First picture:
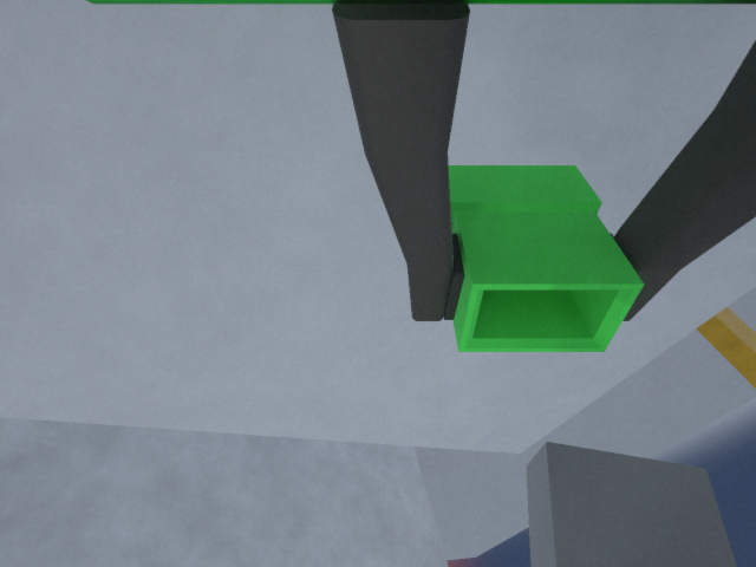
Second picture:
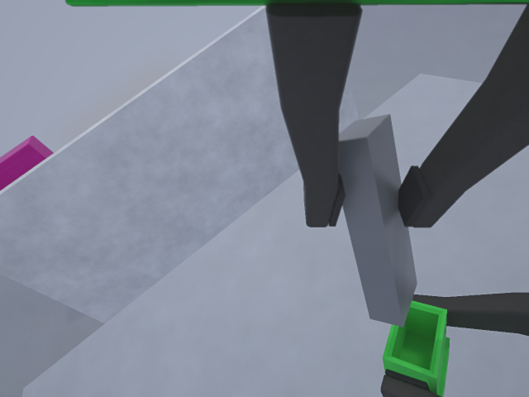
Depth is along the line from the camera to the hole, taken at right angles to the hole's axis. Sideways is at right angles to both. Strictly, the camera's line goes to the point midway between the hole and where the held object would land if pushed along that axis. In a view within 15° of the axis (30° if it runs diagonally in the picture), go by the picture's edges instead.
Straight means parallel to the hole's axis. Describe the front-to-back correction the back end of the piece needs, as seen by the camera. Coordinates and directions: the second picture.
Leaning toward the camera
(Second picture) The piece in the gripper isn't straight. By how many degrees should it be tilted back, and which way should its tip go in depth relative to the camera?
11°, tip away from the camera
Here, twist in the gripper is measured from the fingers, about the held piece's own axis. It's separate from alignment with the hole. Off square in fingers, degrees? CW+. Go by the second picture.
+35°
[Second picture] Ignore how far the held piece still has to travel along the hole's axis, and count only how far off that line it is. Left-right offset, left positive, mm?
7 mm
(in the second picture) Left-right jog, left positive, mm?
-7 mm
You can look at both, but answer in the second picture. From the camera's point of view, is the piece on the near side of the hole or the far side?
The near side.
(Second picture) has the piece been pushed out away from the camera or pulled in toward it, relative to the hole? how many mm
pulled in toward the camera, 3 mm
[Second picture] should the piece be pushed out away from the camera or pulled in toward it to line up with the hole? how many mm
pushed out away from the camera, 3 mm
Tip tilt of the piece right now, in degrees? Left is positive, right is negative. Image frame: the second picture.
-4°
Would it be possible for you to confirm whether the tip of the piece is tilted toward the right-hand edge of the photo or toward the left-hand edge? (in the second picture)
It is tilted toward the right-hand edge.
